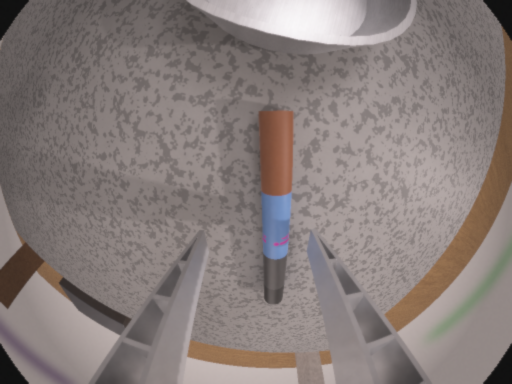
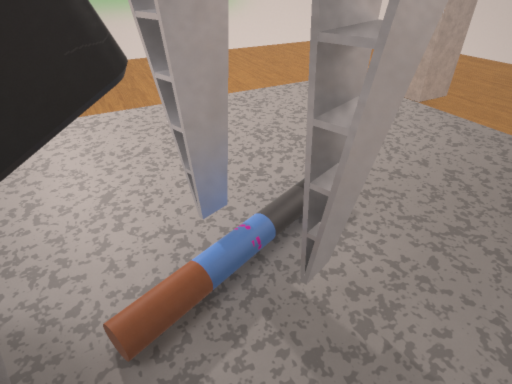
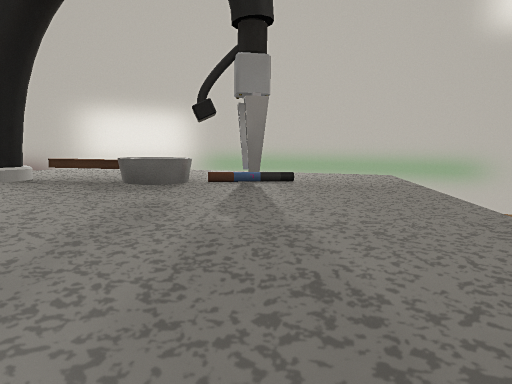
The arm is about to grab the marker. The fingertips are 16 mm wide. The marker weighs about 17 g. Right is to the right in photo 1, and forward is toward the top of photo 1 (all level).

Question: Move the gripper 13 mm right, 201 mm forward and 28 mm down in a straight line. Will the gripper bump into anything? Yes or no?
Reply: Yes
